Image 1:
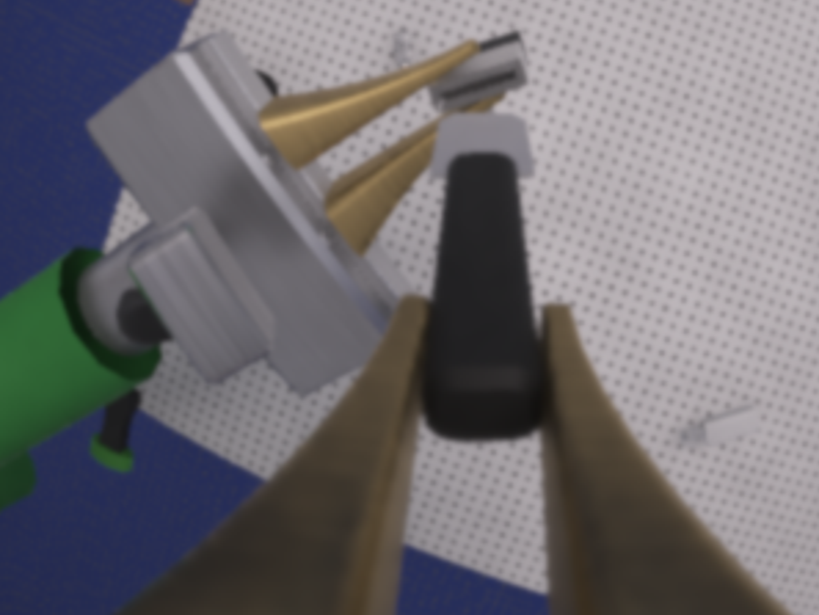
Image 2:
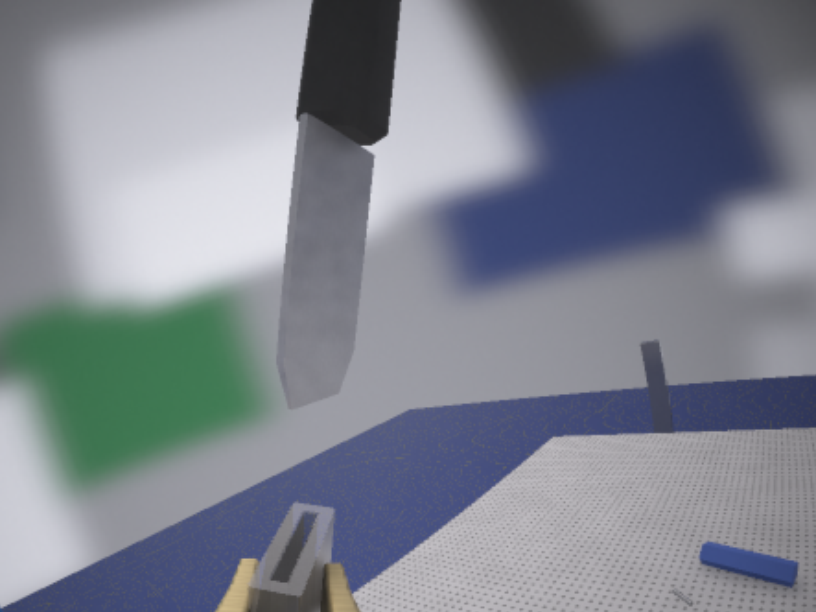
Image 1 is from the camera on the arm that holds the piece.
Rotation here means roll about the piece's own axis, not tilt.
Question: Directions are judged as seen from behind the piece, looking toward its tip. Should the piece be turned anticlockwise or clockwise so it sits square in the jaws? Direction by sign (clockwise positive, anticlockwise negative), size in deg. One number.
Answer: +4
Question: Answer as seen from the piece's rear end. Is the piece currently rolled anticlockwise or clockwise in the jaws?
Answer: anticlockwise
